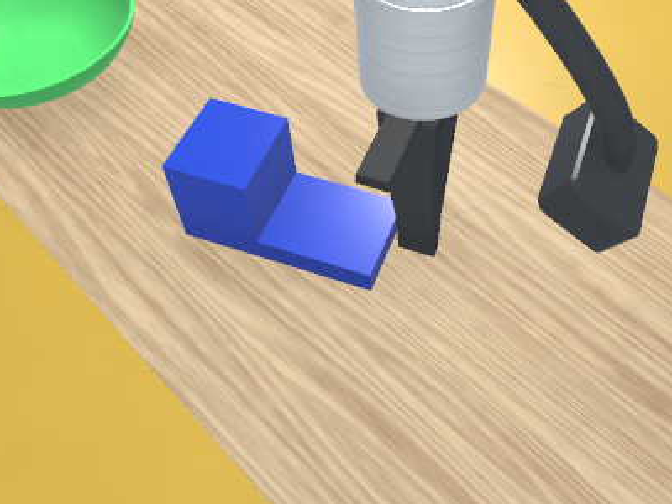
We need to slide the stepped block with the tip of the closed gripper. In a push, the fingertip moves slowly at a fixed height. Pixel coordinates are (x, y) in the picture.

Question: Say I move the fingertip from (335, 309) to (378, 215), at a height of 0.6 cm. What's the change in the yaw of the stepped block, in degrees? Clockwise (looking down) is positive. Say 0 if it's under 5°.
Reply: -35

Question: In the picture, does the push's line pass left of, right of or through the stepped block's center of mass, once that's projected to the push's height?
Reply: Right of it
